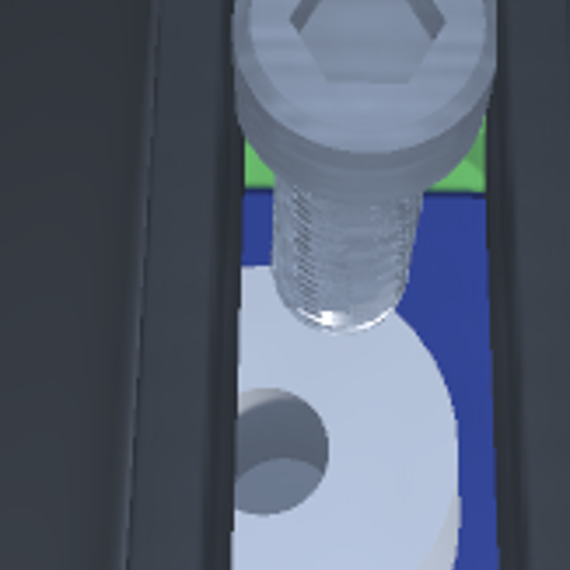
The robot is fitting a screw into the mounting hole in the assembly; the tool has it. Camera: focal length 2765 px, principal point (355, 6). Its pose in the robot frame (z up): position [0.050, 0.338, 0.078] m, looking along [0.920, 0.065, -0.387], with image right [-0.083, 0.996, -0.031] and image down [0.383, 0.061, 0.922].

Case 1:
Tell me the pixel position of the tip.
(339, 270)
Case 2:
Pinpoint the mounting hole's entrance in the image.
(264, 450)
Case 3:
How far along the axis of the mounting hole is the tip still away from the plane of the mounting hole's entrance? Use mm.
Can't tell exactly when looking along the axis: probably 9 to 23 mm. A side view would help.
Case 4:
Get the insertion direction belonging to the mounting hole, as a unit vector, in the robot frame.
[0.99, 0.12, 0.00]
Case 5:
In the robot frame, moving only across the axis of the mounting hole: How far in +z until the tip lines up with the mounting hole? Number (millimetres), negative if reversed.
4
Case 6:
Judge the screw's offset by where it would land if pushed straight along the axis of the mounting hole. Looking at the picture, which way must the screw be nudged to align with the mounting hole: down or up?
Down
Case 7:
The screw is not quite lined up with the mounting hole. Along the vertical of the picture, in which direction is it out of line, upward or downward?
Upward
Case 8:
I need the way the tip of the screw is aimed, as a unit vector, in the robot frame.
[1.00, 0.04, 0.03]
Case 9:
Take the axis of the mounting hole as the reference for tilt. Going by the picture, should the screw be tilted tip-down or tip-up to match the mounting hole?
tip-up
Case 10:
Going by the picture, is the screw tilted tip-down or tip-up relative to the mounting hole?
tip-down
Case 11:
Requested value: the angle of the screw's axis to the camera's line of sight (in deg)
19 deg
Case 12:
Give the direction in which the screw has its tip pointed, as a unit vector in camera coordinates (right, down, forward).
[-0.04, 0.41, 0.91]
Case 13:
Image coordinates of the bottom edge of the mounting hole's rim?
(263, 515)
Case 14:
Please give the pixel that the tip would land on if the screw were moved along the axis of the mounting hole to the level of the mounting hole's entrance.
(354, 375)
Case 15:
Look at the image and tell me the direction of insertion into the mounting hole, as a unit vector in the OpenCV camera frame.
[0.04, 0.39, 0.92]
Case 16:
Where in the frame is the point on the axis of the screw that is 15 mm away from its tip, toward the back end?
(354, 142)
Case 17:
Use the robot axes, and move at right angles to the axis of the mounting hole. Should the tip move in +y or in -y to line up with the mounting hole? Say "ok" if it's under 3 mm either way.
-y
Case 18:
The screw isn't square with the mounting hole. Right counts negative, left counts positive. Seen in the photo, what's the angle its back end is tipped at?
-5°
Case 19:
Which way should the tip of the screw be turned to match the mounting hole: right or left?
Right
